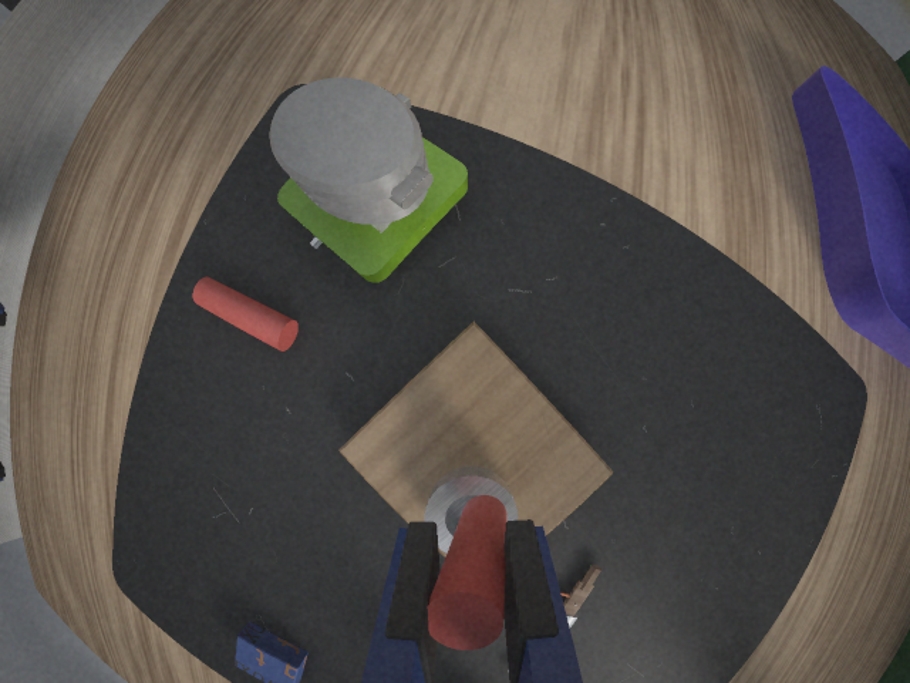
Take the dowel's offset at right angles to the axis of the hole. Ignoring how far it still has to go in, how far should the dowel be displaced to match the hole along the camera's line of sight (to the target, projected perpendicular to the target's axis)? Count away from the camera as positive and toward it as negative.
+3.9 mm
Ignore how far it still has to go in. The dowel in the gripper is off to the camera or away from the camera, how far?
To the camera, 3.9 mm.
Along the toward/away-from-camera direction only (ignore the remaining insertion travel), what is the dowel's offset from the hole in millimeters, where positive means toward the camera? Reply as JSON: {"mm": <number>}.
{"mm": 3.9}
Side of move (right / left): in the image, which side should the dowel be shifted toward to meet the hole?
Left
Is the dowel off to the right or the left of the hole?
It's off to the right.
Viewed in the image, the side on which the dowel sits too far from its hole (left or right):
Right
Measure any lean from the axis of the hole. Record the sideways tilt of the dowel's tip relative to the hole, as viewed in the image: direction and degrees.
Right, 6°
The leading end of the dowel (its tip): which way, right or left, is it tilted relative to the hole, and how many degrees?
Right, 6°
